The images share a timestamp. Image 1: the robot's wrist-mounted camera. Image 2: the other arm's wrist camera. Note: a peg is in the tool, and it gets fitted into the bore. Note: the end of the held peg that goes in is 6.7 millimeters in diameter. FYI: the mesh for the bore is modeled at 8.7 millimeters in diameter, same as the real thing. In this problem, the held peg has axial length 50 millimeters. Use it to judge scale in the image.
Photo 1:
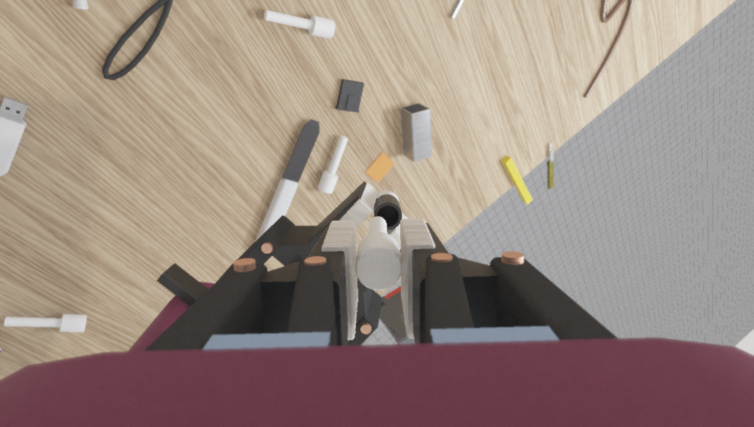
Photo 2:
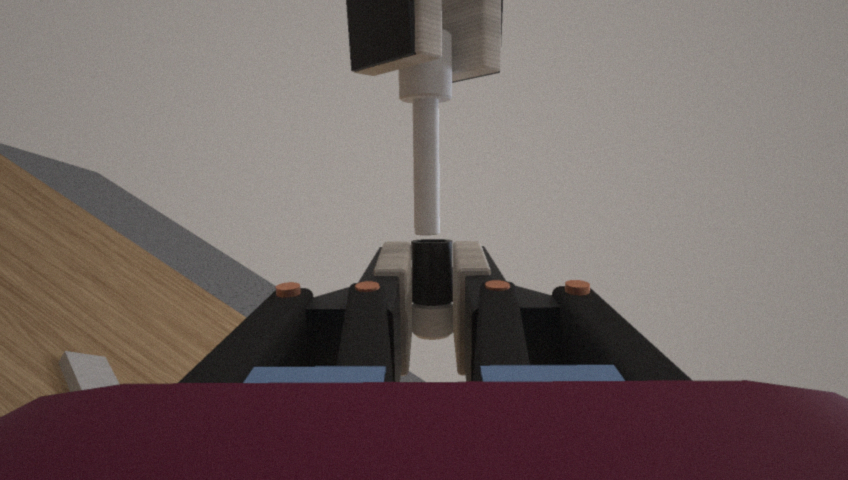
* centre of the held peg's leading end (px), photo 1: [377, 224]
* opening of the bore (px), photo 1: [388, 216]
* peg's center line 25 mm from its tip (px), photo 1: [378, 243]
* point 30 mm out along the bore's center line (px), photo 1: [390, 237]
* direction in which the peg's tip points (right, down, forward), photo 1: [-0.01, -0.23, 0.97]
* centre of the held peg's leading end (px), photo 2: [427, 234]
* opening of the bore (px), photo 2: [431, 240]
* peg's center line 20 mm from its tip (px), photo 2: [426, 157]
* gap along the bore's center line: 2 mm
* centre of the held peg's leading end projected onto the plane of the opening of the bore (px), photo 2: [427, 242]
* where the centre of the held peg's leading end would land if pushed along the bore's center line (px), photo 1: [377, 223]
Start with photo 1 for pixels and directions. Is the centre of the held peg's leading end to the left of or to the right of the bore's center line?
left
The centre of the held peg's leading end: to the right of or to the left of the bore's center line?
left
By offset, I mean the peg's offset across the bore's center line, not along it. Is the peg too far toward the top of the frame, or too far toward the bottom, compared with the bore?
Too far toward the bottom
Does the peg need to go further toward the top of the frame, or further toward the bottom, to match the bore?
Further toward the top
